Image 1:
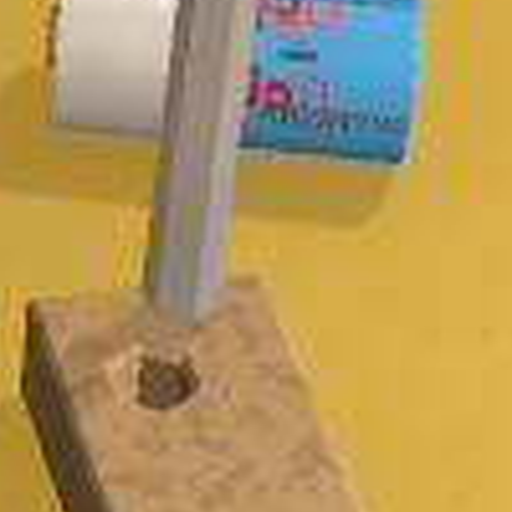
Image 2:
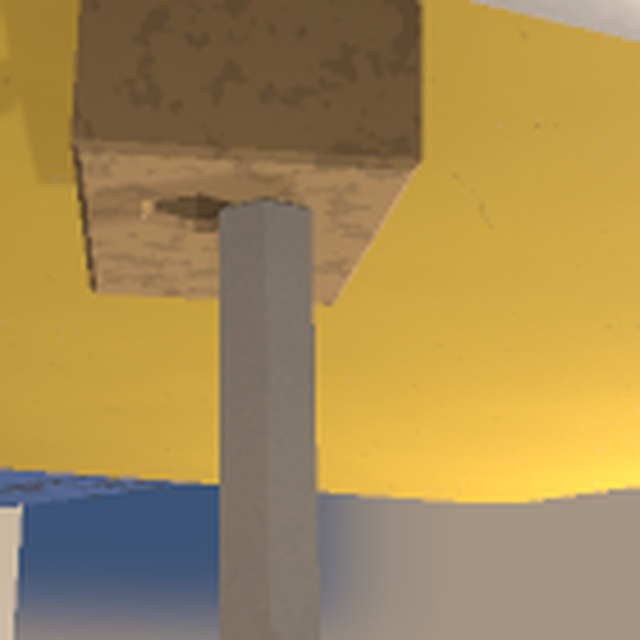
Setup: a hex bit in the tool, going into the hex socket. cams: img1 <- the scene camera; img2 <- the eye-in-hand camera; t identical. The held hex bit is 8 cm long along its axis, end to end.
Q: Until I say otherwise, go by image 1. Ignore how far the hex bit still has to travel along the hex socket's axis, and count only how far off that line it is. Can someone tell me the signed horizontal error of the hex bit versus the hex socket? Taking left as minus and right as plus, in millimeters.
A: +2.3 mm

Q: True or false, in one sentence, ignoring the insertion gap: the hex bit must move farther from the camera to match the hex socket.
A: False, it must not move farther from the camera.

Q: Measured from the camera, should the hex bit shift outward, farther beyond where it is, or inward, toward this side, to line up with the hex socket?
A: Inward

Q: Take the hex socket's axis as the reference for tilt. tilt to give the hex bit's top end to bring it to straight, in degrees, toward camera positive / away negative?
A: +2°

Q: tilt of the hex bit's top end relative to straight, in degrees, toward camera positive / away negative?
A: -2°
